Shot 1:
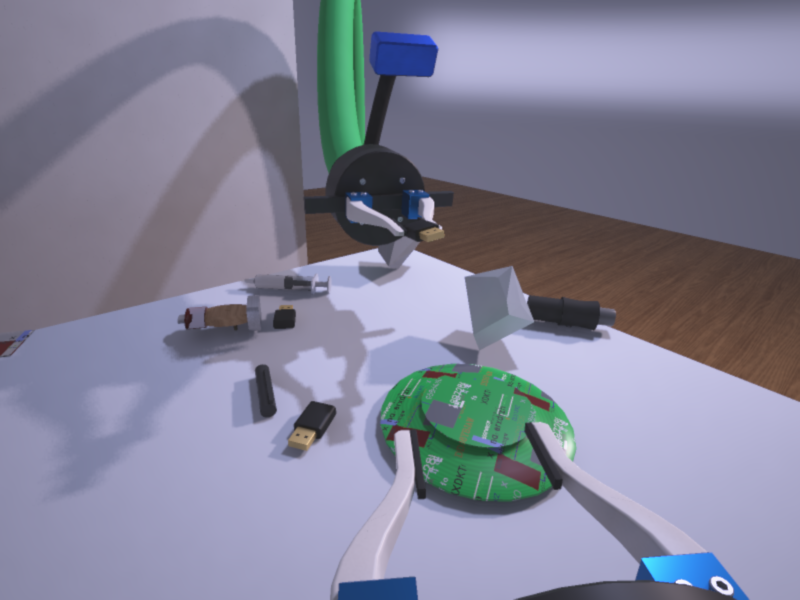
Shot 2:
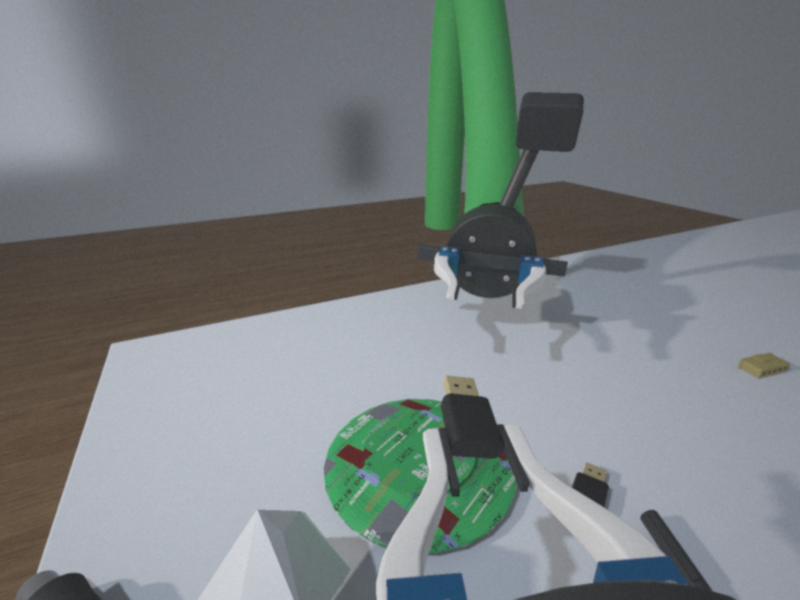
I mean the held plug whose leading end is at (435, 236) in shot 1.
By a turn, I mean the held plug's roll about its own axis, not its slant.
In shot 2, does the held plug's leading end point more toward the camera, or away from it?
away
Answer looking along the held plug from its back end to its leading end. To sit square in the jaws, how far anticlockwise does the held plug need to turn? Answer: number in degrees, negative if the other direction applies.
+12
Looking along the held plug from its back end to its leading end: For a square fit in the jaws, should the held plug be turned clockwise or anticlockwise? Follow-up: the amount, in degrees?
anticlockwise, 12°
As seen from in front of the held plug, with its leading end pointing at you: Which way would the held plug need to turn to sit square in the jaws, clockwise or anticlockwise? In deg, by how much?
clockwise, 12°
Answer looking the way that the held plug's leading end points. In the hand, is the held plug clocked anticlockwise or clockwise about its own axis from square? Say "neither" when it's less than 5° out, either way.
clockwise
